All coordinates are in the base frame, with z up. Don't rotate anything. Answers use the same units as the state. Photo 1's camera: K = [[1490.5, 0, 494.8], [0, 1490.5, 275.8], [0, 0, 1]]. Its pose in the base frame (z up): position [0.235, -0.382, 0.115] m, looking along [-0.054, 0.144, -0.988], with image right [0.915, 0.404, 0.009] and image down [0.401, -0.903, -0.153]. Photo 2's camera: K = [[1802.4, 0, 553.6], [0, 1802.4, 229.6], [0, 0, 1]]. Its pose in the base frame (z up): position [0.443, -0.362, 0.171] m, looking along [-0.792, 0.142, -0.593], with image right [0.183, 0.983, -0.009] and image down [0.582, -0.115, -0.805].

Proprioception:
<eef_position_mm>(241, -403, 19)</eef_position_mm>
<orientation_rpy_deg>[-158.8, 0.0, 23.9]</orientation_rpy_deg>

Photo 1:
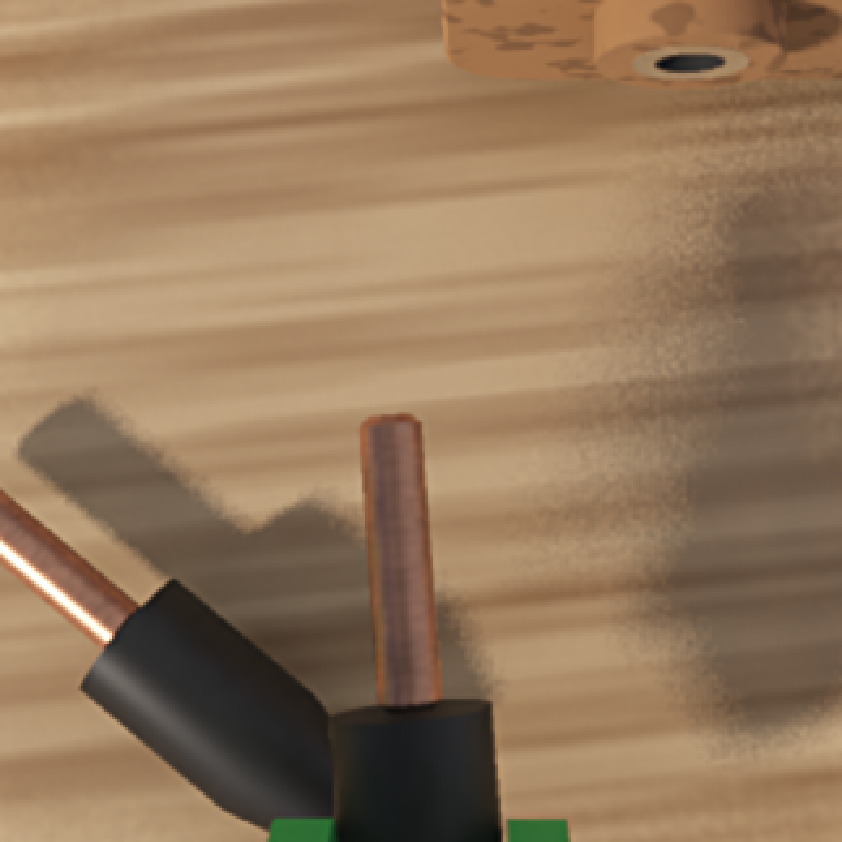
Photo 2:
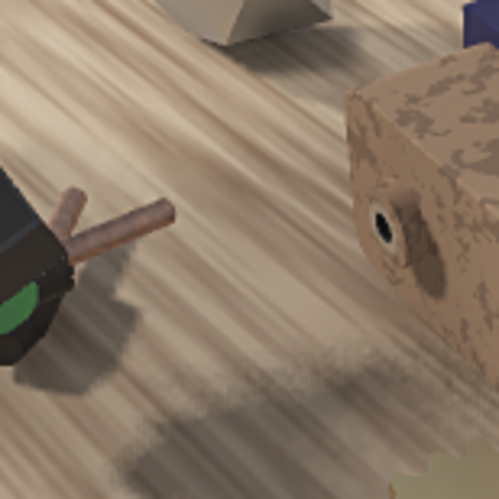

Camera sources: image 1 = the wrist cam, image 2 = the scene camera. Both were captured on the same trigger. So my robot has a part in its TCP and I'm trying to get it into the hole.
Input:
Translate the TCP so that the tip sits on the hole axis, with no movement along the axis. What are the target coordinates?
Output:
(259, -395, 18)
